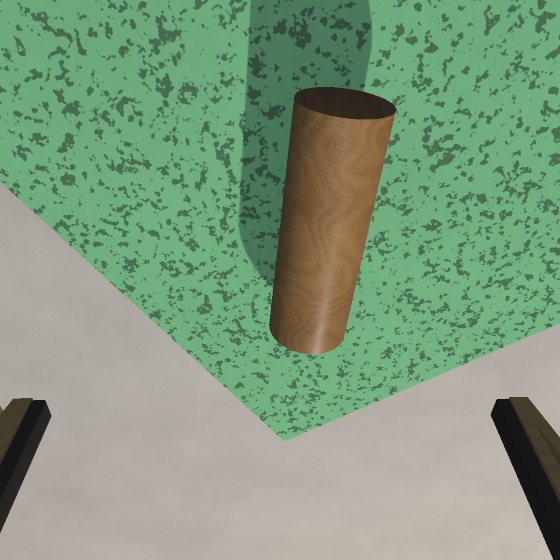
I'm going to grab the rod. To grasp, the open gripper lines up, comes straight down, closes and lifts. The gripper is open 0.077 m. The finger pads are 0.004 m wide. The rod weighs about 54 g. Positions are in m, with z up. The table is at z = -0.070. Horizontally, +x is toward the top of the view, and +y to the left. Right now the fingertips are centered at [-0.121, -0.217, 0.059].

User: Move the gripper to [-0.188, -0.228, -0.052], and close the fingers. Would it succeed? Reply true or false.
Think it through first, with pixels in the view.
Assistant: Open fingertips: [209, 305] and [388, 305]
Their height above the table: 0.018 m
Way in: clear.
The fingers overlap it by 0.016 m from their tips.
Width at the pads: 0.033 m
Once gripped, the pads press on it about 10° from head-on.
Weight: about 54 g
Center of mass: [323, 231], 0.037 m horizontally from the middle of where it's gripped
The pads can hold that.
Answer: true

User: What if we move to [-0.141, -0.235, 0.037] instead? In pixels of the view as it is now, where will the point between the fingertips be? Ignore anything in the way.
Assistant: [349, 391]

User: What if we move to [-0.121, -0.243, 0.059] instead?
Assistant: [421, 404]

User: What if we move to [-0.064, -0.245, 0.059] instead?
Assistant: [527, 59]

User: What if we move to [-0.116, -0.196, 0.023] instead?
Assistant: [177, 265]

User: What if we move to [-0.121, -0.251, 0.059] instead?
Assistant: [463, 403]

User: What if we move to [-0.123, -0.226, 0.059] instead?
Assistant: [320, 412]

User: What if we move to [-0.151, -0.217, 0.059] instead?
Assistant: [273, 501]

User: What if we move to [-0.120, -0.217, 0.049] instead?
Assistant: [272, 365]
